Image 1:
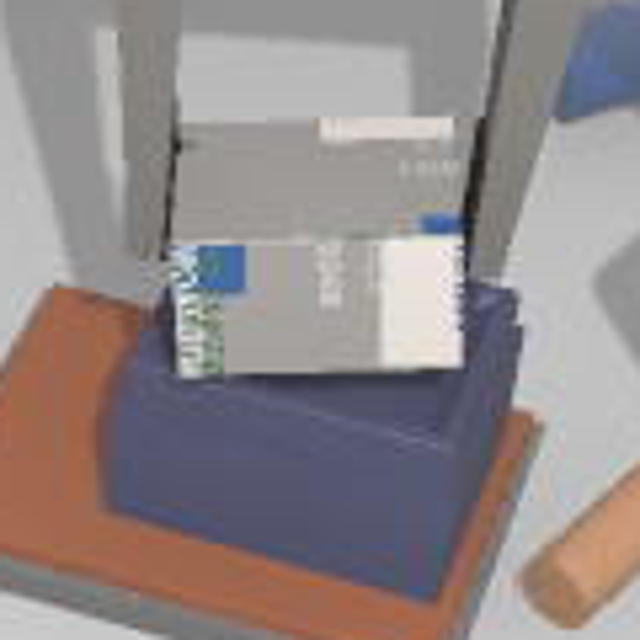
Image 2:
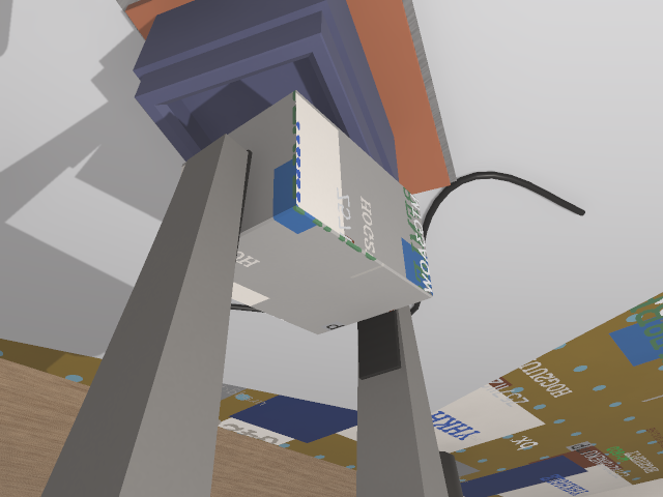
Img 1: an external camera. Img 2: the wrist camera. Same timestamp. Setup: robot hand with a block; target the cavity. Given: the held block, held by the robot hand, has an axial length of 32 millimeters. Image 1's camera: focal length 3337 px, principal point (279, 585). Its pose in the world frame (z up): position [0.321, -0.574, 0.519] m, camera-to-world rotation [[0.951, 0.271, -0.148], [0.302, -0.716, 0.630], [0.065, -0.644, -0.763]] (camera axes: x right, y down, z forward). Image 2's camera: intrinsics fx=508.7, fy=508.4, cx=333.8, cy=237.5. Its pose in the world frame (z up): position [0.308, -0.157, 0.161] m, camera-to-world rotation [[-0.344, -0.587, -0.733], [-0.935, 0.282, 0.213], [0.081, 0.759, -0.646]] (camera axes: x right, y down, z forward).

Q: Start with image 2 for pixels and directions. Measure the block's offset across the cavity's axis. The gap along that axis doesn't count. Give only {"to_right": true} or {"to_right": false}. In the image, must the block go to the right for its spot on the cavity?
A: {"to_right": false}
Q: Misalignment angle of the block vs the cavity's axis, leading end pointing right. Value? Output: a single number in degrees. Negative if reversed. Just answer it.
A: -3
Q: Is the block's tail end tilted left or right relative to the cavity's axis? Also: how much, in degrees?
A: Right, 3 degrees
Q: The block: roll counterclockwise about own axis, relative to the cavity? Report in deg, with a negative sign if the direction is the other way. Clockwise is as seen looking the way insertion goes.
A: 18
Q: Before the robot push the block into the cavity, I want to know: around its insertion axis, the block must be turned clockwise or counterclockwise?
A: Clockwise
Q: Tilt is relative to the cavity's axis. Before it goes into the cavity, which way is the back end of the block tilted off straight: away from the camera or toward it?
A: The back end is tilted 7° away from the camera.
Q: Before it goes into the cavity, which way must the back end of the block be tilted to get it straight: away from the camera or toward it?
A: The back end must be tilted 7° toward the camera.
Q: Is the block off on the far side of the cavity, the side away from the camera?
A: No
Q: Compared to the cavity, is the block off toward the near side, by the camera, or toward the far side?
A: Toward the near side, 3.8 mm.
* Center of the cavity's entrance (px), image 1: (327, 324)
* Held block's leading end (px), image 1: (319, 311)
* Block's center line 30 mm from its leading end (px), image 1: (315, 185)
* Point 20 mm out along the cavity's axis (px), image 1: (338, 246)
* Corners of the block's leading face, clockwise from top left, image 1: (184, 256), (450, 248), (459, 368), (182, 376)
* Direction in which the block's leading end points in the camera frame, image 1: [0.03, 0.73, 0.68]
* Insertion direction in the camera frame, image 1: [-0.09, 0.70, 0.71]
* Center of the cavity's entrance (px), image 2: (280, 163)
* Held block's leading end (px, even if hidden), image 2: (307, 181)
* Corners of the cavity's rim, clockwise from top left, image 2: (165, 109), (307, 61), (374, 207), (260, 234)
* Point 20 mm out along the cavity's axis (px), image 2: (275, 214)
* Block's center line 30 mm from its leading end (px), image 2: (309, 279)
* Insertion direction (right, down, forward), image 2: [0.00, -0.78, 0.63]
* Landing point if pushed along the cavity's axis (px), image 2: (308, 155)
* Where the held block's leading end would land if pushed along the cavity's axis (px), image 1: (313, 352)
